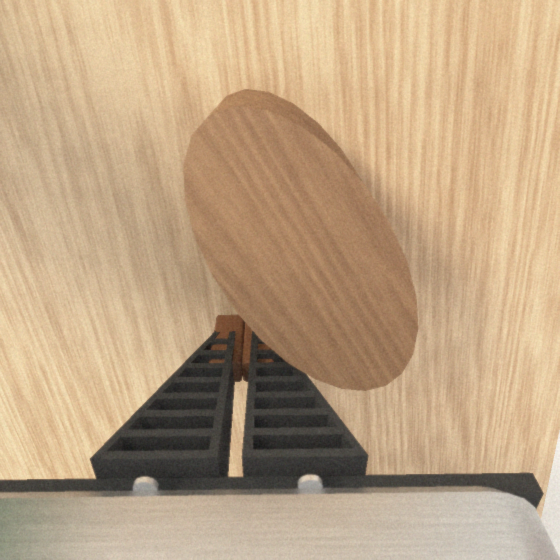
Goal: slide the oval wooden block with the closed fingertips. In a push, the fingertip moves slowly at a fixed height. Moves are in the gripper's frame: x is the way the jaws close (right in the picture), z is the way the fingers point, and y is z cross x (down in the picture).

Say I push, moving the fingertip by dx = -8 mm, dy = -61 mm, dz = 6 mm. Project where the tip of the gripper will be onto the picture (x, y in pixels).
[209, 138]

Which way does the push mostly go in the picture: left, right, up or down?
up

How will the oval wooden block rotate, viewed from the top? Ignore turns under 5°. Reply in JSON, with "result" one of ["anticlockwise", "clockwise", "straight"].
{"result": "clockwise"}
